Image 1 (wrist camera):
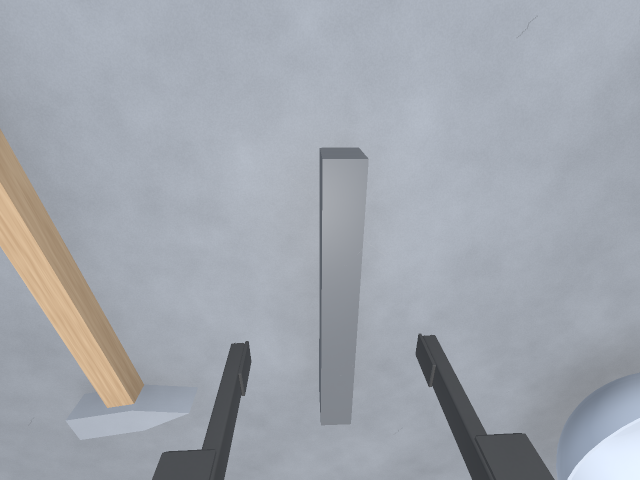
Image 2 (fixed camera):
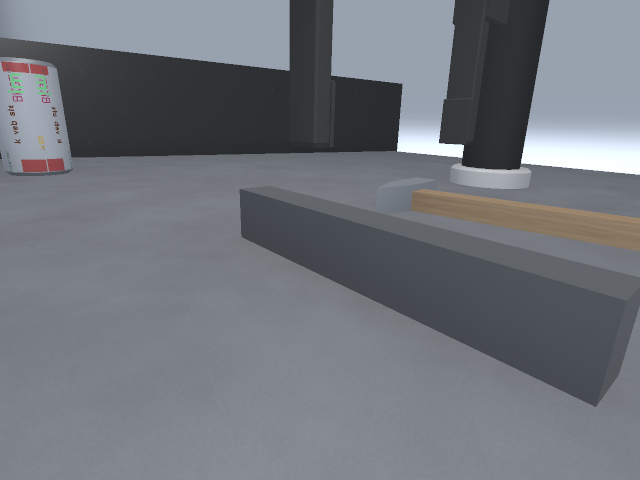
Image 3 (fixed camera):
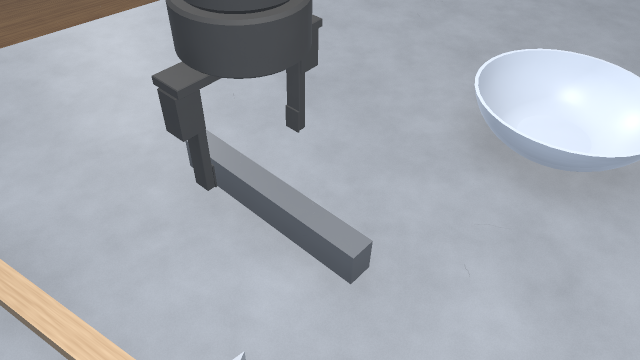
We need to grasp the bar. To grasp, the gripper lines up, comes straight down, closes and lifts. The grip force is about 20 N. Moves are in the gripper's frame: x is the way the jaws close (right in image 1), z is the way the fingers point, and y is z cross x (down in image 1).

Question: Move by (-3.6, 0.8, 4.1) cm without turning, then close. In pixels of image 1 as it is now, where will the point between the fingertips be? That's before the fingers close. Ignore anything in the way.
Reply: (265, 308)

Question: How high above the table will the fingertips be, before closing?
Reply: 1.5 cm

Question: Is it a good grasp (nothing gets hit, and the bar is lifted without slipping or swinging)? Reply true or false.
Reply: false

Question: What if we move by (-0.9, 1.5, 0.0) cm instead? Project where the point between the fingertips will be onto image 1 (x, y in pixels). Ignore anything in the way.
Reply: (315, 372)

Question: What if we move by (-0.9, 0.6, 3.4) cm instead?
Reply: (312, 311)
